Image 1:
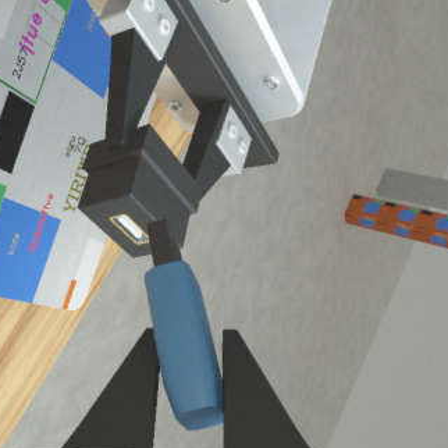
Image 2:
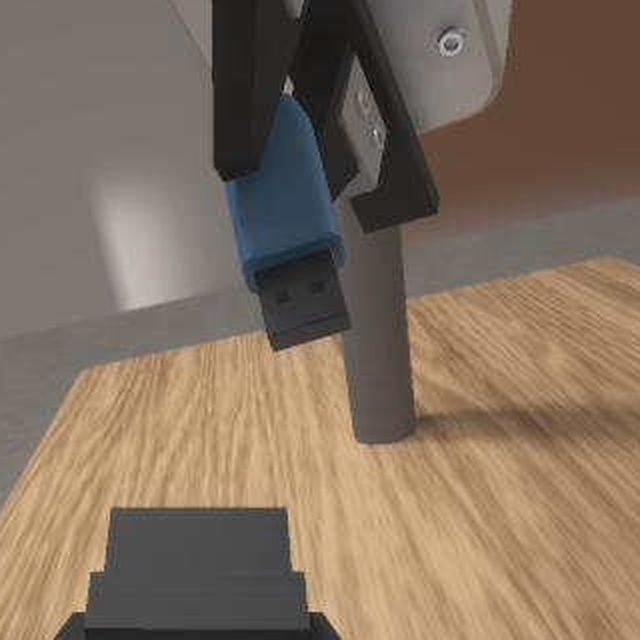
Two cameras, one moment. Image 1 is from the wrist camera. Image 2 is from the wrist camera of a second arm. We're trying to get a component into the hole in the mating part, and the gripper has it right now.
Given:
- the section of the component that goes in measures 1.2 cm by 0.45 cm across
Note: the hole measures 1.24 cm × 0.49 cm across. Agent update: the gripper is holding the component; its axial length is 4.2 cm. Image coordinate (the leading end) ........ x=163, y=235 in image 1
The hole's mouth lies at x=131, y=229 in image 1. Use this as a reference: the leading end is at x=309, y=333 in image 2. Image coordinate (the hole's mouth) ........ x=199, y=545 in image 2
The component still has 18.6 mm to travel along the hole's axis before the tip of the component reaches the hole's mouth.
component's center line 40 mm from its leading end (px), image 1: x=199, y=407
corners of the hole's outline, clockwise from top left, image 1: x=111, y=218, x=125, y=215, x=150, y=240, x=137, y=243
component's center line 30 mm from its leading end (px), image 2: x=273, y=178
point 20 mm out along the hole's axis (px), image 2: x=201, y=457
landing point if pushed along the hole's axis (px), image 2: x=320, y=417
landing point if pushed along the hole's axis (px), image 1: x=177, y=171

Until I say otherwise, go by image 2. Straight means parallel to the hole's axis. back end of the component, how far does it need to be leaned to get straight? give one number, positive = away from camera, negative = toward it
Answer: +19°

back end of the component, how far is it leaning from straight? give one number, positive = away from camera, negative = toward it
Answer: -19°

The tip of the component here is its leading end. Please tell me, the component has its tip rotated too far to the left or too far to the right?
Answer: Too far to the right.

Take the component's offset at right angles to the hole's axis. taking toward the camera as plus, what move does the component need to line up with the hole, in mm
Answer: -24.7 mm

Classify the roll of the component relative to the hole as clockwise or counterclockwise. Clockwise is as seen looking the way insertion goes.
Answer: clockwise

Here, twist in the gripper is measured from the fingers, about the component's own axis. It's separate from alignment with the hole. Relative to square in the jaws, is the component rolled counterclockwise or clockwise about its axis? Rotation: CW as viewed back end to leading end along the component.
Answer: counterclockwise

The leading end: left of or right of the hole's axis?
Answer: right
